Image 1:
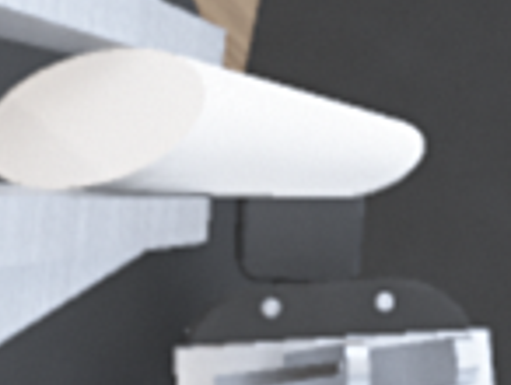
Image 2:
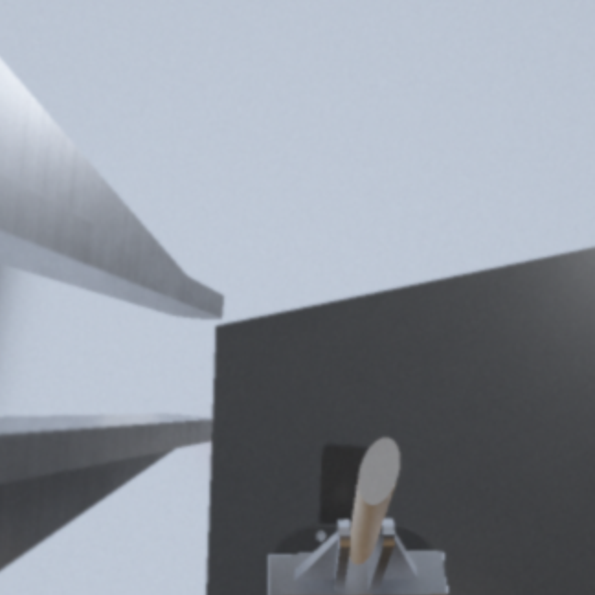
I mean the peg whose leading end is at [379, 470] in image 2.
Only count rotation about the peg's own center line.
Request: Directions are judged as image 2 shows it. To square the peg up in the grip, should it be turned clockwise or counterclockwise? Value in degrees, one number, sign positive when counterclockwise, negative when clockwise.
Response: 20
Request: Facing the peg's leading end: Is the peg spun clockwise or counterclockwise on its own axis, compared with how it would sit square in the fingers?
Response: Clockwise
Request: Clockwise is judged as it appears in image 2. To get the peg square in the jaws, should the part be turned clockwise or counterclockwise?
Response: Counterclockwise
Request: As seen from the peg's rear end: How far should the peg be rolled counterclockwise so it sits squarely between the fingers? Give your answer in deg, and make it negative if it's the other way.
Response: -20
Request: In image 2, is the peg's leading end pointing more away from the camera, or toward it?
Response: Toward
